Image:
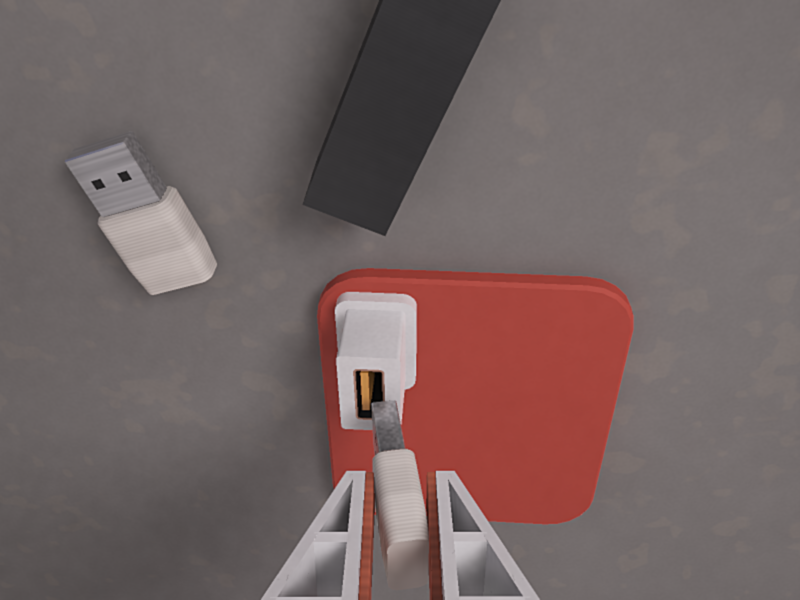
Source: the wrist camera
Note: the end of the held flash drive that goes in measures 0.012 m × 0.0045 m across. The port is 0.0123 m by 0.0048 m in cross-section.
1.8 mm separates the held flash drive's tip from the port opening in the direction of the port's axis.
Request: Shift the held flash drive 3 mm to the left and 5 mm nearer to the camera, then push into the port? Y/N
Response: No. Tilt the held flash drive's rear end 12° to the left, pivoting on its tip. Then make that move, and push it straight in.

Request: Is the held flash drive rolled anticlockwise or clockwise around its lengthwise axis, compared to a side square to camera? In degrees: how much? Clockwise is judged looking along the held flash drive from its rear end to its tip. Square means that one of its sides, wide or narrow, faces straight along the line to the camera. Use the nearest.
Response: clockwise, 5°
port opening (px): [369, 395]
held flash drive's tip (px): [384, 422]
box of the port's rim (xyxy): [355, 370, 383, 419]
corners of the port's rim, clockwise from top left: [355, 370], [382, 371], [383, 419], [357, 417]
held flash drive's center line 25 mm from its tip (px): [404, 541]
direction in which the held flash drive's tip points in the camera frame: [-0.15, -0.64, 0.76]
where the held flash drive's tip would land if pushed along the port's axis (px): [385, 415]
